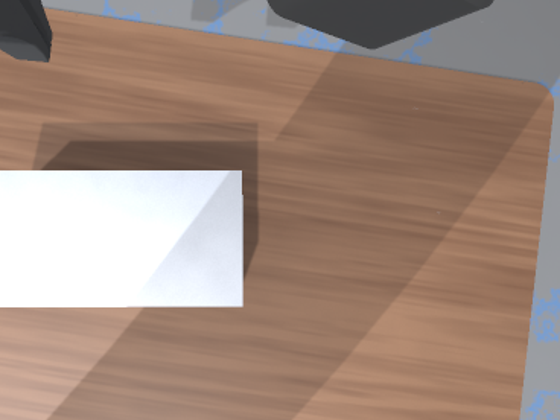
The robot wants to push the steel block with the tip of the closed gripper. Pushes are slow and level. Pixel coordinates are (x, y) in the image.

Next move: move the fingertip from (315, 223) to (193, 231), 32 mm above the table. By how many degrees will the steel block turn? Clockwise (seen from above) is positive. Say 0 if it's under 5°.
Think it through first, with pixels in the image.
In the image, it goes mostly left.
The center of mass is at (126, 237). Projected to the push's height, it's at (121, 237).
The push's line passes through the center of mass.
Pushing left, through the center of mass, slides it with almost no turn.
Answer: 0
